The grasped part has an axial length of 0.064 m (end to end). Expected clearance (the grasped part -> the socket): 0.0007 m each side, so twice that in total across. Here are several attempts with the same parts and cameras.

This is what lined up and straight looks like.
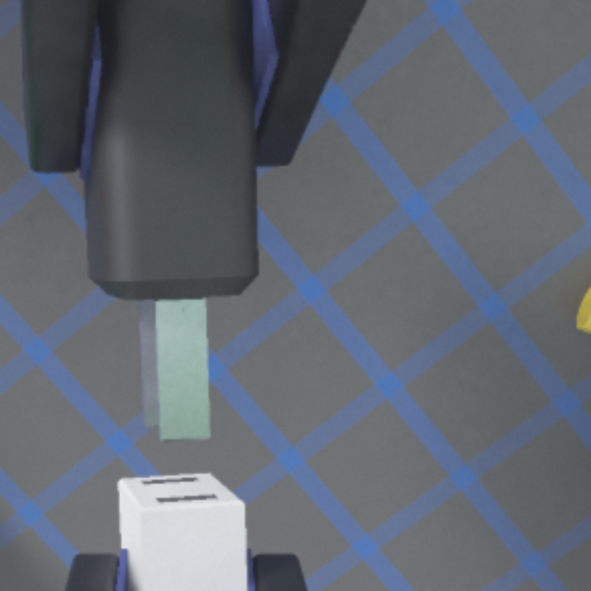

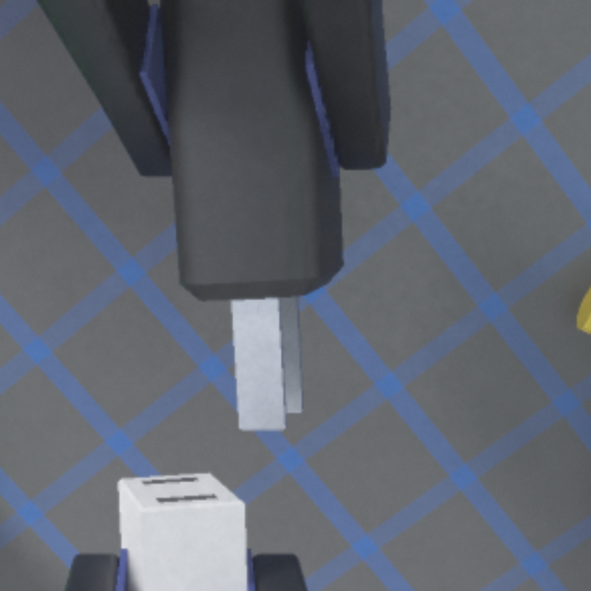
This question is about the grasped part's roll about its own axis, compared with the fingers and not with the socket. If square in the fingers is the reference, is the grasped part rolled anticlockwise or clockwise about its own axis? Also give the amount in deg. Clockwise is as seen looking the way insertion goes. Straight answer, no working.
0 deg
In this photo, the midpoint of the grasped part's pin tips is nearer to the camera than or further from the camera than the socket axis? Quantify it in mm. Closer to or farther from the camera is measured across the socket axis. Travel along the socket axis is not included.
12.7 mm further
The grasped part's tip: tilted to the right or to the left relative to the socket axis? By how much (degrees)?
2 deg right
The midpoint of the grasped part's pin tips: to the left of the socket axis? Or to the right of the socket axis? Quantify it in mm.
13.1 mm right
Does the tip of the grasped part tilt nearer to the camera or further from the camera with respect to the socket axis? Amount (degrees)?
2 deg further
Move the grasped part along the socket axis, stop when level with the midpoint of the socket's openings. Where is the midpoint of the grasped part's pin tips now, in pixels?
(273, 469)
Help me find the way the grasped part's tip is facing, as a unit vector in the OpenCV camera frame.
[0.07, 0.97, 0.23]
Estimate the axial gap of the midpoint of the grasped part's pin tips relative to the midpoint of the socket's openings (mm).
6.8

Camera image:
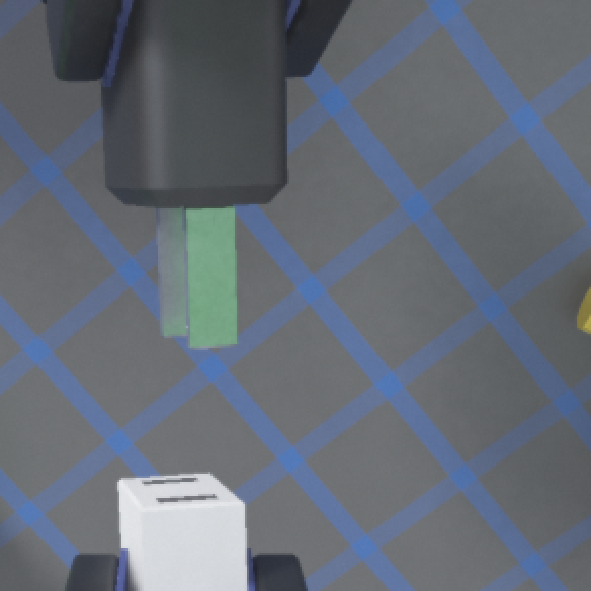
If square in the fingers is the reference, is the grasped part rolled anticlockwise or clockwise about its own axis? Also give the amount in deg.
2 deg anticlockwise
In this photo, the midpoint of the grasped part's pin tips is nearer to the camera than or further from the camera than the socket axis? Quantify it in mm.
5.9 mm further
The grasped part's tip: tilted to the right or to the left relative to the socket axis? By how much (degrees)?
0 deg
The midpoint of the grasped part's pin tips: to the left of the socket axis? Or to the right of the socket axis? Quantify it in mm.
3.3 mm right
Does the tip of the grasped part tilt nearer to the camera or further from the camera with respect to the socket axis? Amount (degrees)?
3 deg further
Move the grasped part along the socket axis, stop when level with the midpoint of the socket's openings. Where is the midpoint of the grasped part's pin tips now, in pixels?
(202, 480)
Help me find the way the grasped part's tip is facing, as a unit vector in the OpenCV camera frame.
[0.03, 0.97, 0.25]
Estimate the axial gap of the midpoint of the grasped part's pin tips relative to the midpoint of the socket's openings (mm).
18.8

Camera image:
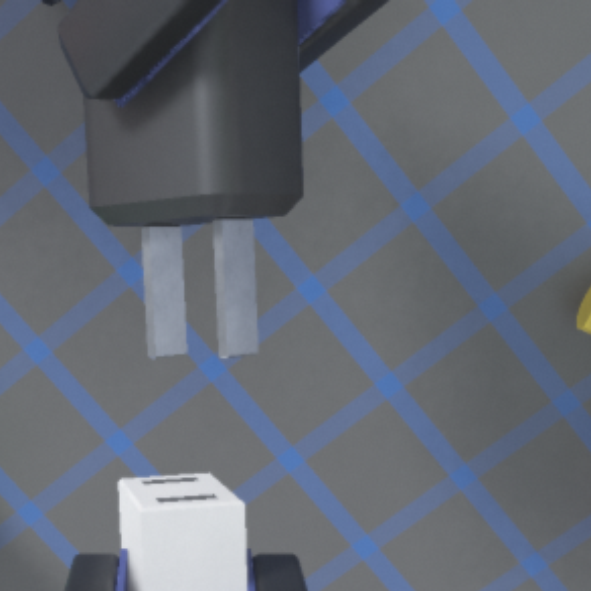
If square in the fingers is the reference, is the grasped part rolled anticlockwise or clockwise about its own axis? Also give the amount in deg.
0 deg
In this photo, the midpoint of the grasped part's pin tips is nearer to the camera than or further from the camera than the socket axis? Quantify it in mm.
6.1 mm further
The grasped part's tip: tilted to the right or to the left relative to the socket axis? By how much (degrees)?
1 deg right
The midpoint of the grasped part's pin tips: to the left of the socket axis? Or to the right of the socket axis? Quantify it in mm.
3.9 mm right
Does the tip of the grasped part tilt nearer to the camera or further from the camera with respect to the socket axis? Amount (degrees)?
3 deg nearer
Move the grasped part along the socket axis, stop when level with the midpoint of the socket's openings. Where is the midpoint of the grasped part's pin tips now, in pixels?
(206, 479)
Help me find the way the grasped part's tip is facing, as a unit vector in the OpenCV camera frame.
[0.05, 0.99, 0.16]
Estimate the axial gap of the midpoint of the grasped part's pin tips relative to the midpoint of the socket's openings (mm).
16.7

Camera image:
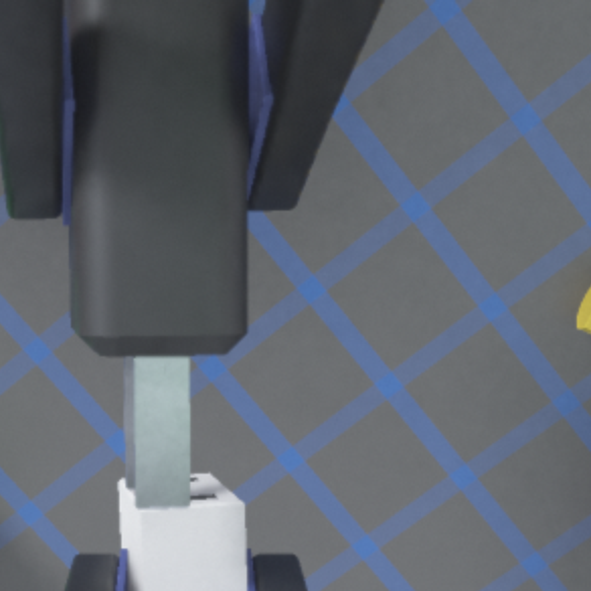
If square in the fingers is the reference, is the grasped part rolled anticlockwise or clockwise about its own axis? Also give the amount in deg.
0 deg
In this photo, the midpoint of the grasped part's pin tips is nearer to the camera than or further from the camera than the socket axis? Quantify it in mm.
15.1 mm nearer
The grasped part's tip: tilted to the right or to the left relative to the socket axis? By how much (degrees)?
2 deg left
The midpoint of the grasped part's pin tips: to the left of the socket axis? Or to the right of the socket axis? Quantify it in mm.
2.8 mm left
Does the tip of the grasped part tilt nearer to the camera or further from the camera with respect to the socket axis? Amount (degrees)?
1 deg nearer
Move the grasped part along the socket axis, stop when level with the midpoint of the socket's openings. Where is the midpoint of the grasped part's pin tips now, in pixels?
(157, 514)
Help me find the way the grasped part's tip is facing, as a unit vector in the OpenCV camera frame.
[0.00, 0.98, 0.18]
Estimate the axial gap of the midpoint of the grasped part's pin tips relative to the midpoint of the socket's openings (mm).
1.8

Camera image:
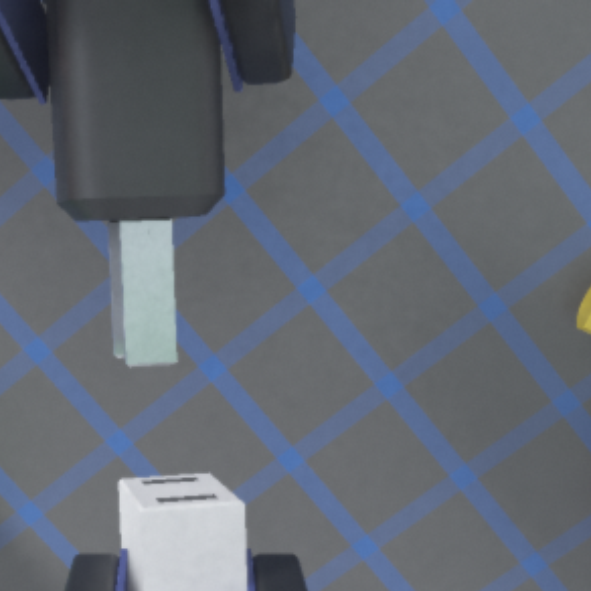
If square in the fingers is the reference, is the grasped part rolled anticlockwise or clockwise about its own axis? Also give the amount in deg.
22 deg anticlockwise
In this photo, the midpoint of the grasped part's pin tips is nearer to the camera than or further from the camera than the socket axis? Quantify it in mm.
0.5 mm nearer
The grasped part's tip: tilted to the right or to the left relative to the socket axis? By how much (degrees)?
0 deg
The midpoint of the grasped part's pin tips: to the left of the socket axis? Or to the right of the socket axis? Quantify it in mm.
3.8 mm left
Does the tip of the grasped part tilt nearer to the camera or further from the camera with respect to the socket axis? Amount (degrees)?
0 deg
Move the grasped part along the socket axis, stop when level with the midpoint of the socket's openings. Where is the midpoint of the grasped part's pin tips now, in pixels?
(149, 491)
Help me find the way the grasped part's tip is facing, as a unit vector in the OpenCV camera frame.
[0.04, 0.98, 0.20]
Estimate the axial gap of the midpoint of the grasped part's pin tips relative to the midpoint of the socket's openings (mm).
17.1

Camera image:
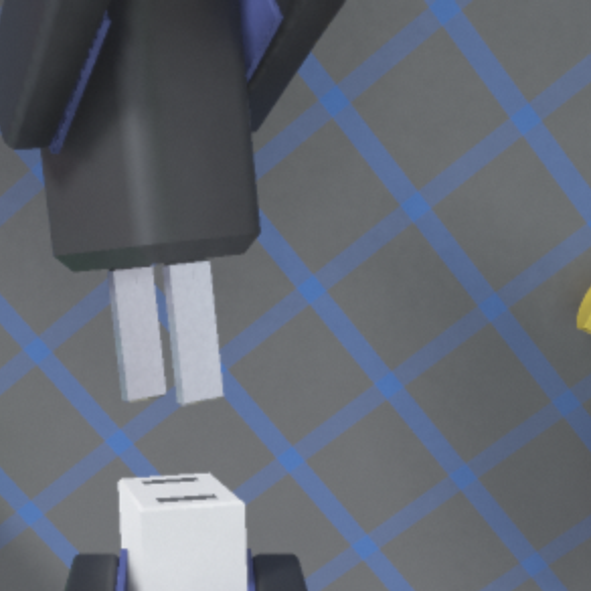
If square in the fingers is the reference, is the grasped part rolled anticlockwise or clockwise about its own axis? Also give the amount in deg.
10 deg anticlockwise
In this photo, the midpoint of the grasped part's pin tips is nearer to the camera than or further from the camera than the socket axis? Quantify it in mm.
2.2 mm further
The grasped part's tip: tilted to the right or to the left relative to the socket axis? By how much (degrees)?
4 deg right
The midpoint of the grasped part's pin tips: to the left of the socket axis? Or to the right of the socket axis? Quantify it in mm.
0.4 mm left
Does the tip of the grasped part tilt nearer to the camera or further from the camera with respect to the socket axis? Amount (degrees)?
1 deg nearer
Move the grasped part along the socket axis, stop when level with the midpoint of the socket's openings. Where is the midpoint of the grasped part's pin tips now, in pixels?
(175, 486)
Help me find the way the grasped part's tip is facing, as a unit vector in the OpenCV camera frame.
[0.11, 0.98, 0.19]
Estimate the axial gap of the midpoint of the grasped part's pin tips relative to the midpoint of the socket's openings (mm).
11.5
